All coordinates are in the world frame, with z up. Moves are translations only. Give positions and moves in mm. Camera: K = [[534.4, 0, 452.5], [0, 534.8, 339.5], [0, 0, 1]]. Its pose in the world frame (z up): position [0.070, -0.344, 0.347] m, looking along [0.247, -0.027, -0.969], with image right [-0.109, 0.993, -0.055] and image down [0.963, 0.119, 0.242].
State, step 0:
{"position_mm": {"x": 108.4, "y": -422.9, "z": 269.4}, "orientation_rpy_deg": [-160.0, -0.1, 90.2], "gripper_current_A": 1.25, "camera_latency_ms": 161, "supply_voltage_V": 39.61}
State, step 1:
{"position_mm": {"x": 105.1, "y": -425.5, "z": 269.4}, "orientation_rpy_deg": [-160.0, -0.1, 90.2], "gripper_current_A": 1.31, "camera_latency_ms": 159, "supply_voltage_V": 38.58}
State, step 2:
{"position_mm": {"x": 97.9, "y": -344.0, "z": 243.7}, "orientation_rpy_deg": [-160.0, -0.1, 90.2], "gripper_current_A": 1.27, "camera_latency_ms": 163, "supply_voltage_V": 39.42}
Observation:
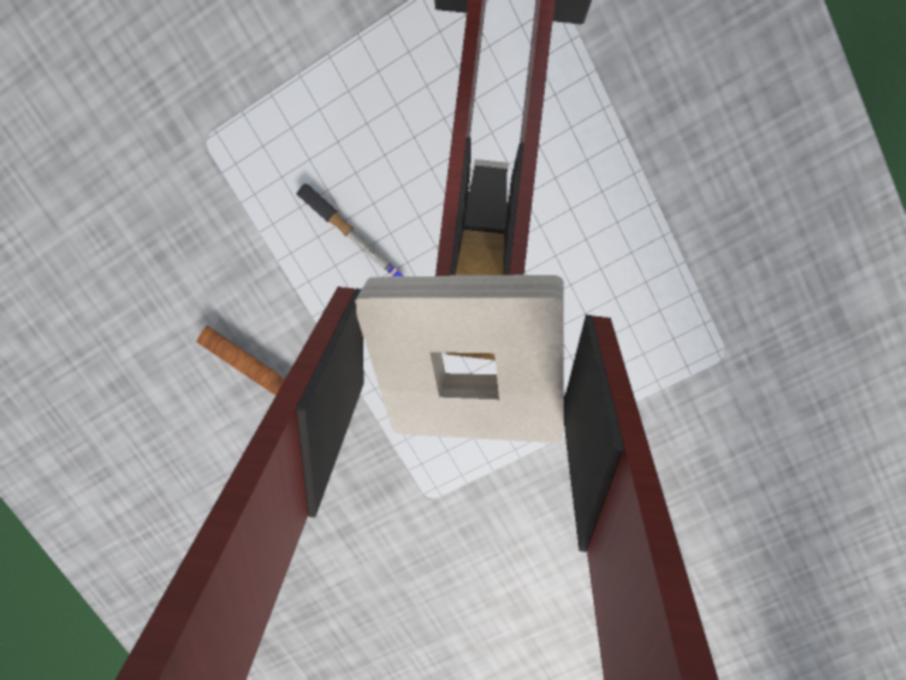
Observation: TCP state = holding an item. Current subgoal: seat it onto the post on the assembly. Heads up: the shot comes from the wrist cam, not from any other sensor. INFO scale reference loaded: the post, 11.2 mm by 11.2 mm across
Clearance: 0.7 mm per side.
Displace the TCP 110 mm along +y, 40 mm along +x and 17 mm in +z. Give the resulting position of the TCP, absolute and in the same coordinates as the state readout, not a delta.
{"x": 137.9, "y": -234.0, "z": 260.7}

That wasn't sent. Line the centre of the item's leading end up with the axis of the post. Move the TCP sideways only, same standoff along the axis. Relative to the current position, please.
{"x": 0.3, "y": 0.0, "z": -0.1}

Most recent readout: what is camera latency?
163 ms
